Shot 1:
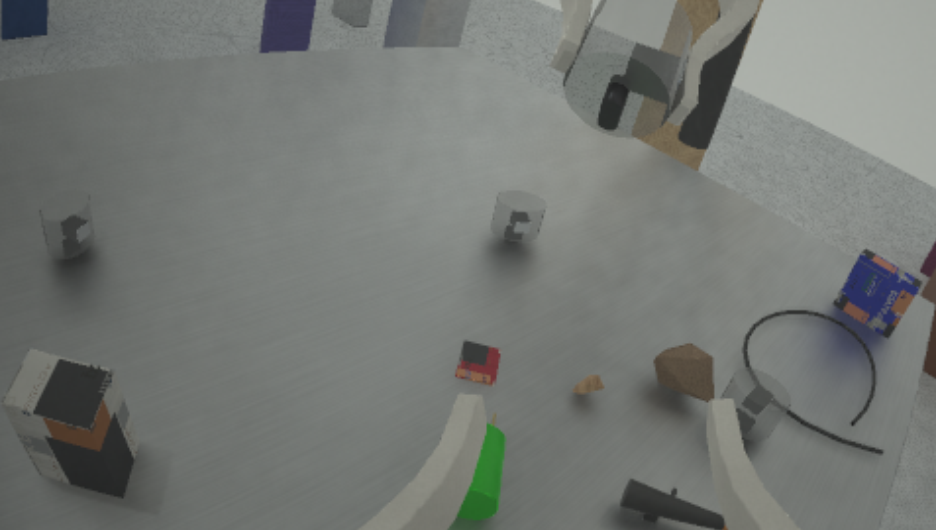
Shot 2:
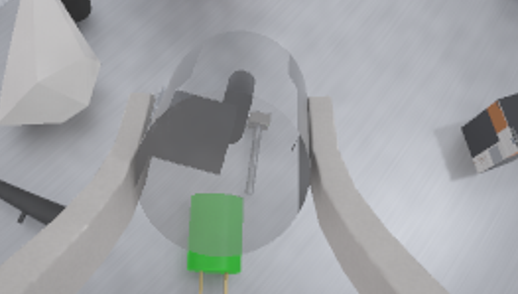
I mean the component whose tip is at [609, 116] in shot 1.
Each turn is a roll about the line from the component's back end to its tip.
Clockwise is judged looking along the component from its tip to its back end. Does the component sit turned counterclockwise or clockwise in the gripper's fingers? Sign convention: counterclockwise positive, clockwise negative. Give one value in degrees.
14
